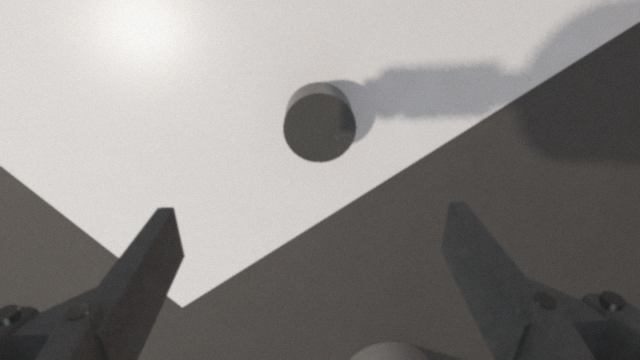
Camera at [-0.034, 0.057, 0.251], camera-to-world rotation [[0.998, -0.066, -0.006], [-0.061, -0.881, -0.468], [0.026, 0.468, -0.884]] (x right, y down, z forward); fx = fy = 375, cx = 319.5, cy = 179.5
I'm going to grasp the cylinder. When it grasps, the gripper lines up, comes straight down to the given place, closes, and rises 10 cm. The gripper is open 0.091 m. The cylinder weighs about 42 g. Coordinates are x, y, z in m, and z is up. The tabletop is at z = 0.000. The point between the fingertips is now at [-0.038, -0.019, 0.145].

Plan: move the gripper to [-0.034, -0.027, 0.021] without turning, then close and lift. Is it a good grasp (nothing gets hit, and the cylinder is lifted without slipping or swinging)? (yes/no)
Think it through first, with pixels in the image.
Open fingertips: [248, 128] and [388, 126]
Their height above the table: 0.021 m
Way in: clear.
The fingers overlap it by 0.007 m from their tips.
Width at the pads: 0.045 m
Once gripped, the pads press on it head-on.
Weight: about 42 g
Center of mass: [319, 122], 0.001 m horizontally from the middle of where it's gripped
The pads can hold that.
Answer: yes
